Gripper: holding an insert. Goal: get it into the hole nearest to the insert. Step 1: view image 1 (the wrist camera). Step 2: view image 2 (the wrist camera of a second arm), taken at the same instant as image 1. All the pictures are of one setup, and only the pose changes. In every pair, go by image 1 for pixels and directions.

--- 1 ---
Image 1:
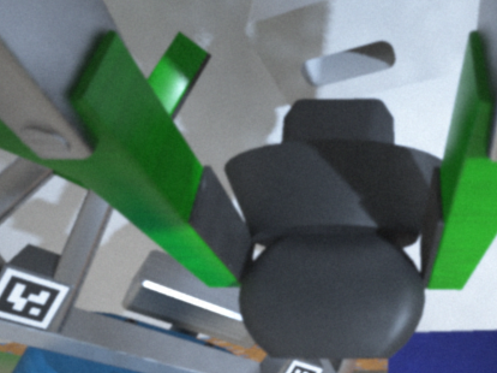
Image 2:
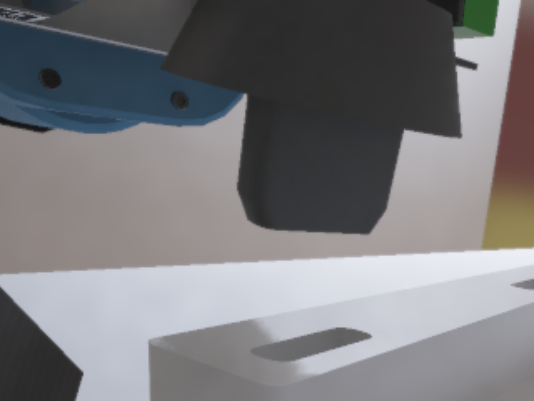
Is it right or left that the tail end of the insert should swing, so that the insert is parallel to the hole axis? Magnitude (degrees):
2° left
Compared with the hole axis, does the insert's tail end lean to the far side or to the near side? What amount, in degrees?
9° to the far side
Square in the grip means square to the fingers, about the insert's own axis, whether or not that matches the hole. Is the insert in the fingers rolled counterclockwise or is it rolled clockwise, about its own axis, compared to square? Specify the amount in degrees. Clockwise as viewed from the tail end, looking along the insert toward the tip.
0°
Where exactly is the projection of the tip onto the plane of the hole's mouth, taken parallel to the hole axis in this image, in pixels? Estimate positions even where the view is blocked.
[344, 56]
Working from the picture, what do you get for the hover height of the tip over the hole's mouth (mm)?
21.7

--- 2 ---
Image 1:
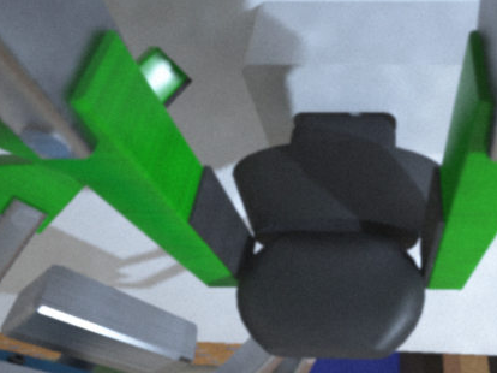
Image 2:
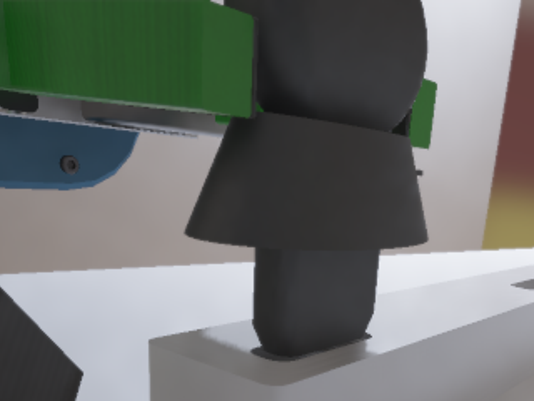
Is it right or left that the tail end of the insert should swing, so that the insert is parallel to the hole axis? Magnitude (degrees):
0°
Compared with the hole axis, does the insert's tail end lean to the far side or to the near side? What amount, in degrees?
0°
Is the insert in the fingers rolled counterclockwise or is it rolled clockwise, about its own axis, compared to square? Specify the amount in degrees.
0°
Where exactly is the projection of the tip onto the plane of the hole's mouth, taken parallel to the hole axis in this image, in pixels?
[345, 124]
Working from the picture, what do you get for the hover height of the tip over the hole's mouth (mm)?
0.1

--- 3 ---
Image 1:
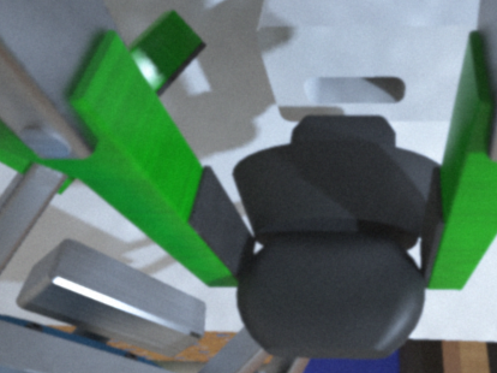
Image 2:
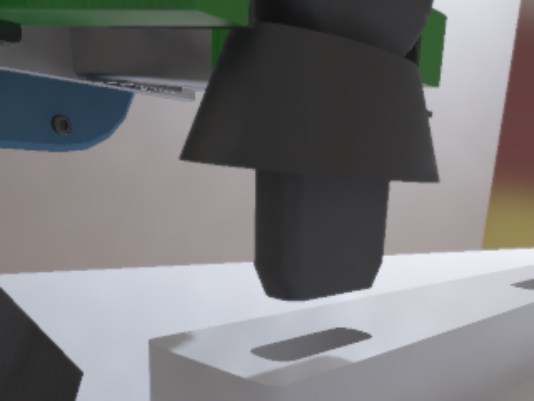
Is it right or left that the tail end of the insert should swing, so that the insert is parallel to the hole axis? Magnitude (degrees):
1° right
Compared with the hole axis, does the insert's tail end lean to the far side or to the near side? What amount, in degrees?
1° to the near side
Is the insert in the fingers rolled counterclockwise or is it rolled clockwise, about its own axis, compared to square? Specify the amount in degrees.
0°
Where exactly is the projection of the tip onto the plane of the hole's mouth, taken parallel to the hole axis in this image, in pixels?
[346, 98]
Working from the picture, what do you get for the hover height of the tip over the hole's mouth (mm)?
11.1

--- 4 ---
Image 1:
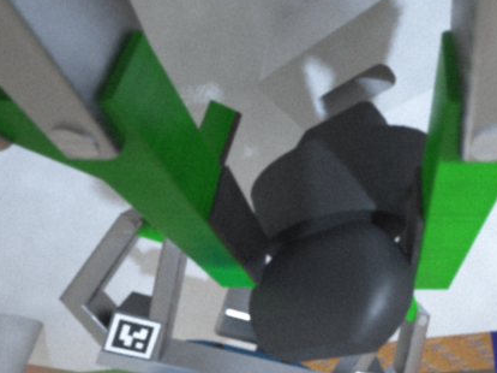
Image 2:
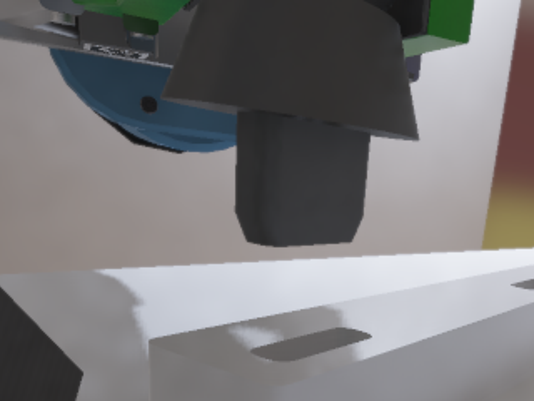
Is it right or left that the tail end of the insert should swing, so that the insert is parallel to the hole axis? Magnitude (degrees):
0°
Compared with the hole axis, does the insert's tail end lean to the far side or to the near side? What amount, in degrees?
0°
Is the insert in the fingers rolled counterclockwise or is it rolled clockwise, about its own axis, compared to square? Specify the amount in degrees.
32° counterclockwise
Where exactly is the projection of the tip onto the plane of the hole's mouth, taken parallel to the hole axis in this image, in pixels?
[344, 81]
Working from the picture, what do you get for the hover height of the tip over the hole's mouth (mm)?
18.6

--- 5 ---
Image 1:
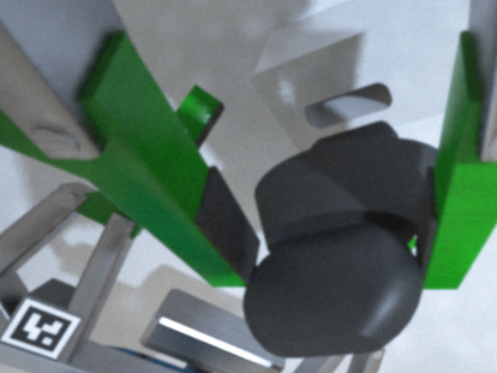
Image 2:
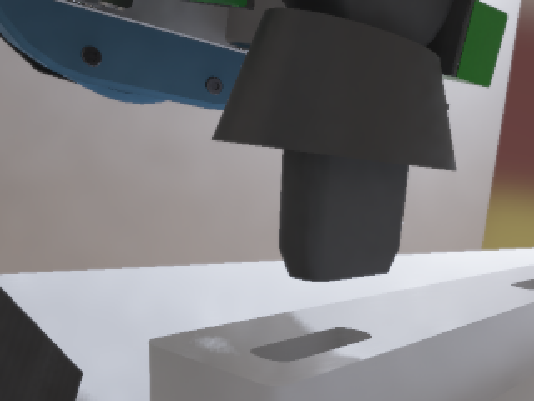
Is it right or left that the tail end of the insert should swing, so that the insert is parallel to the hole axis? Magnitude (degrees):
0°
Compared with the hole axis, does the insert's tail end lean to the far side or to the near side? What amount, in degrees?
0°
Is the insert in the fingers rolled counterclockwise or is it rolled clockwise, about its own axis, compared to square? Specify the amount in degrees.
21° counterclockwise
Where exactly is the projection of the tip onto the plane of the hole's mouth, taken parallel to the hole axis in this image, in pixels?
[358, 112]
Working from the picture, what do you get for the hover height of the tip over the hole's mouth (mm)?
13.8

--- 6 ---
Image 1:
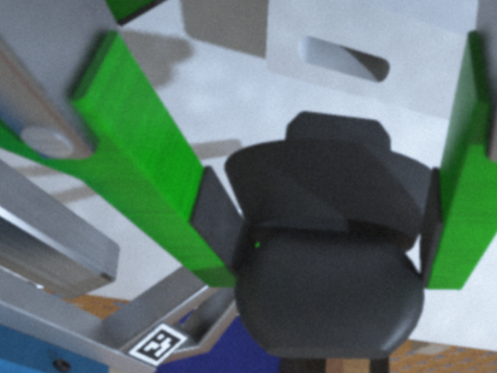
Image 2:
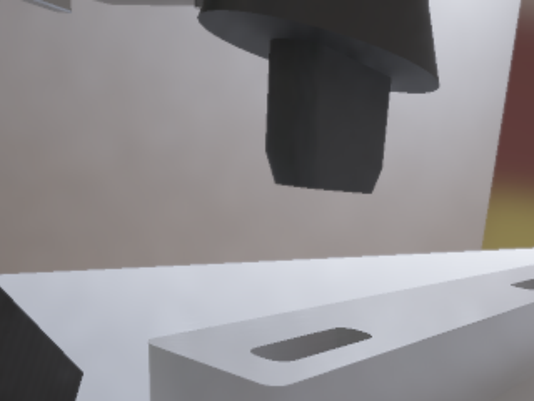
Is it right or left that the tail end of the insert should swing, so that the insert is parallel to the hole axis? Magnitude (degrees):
2° left
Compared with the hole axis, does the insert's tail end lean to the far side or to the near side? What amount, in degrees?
1° to the near side
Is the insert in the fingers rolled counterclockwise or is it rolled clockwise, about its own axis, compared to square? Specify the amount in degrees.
11° clockwise
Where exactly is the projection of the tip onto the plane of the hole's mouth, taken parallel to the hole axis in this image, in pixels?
[345, 60]
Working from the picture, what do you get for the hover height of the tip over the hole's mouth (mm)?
28.5
